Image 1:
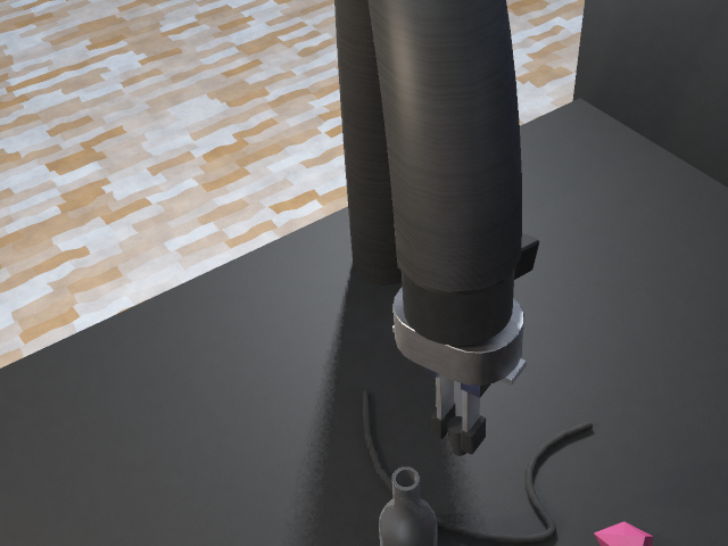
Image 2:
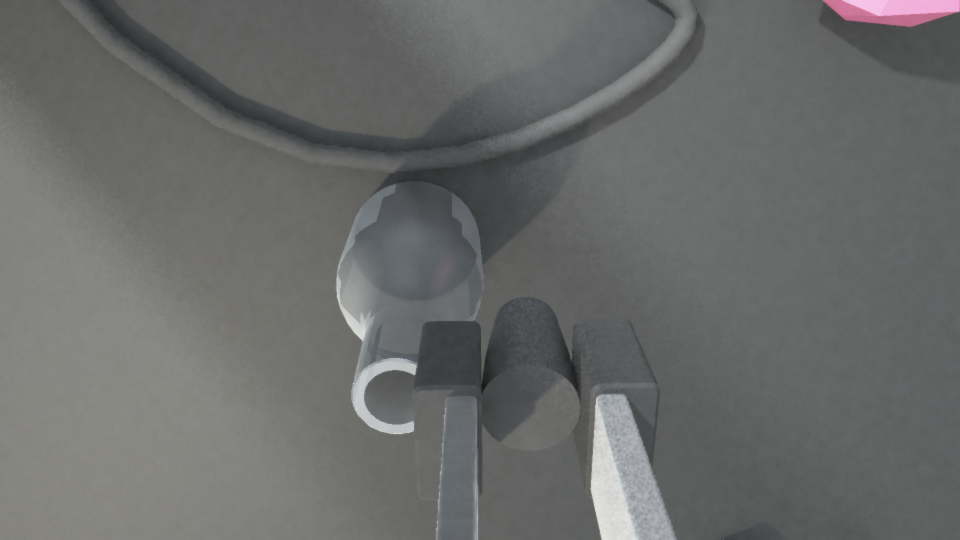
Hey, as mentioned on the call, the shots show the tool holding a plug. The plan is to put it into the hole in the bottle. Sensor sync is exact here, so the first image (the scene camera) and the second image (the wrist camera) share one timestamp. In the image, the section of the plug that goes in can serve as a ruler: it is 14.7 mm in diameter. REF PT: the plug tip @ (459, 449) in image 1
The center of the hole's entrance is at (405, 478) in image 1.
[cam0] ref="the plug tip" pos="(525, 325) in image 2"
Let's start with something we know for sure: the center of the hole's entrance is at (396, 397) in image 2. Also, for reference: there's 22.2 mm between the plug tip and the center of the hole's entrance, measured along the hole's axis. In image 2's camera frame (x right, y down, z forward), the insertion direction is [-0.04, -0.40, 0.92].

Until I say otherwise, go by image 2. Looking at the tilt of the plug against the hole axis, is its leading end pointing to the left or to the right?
Right

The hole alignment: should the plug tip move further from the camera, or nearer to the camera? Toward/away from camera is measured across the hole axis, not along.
Further

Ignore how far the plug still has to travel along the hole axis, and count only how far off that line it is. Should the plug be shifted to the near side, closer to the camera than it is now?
No

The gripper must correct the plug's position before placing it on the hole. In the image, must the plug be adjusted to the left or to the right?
To the left

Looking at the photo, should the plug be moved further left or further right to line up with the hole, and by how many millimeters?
Further left, 27.0 mm
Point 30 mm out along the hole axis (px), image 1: (405, 454)
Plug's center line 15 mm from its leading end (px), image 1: (458, 436)
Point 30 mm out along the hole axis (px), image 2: (385, 484)
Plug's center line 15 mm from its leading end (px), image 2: (527, 366)
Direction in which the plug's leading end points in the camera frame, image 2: [0.04, -0.40, 0.92]
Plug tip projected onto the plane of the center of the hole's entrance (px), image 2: (516, 277)
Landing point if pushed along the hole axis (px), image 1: (459, 467)

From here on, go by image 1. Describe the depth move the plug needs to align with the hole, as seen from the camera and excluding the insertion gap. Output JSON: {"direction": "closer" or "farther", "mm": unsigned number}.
{"direction": "closer", "mm": 10.3}

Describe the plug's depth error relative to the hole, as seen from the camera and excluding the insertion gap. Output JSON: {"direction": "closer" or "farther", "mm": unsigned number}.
{"direction": "farther", "mm": 10.3}
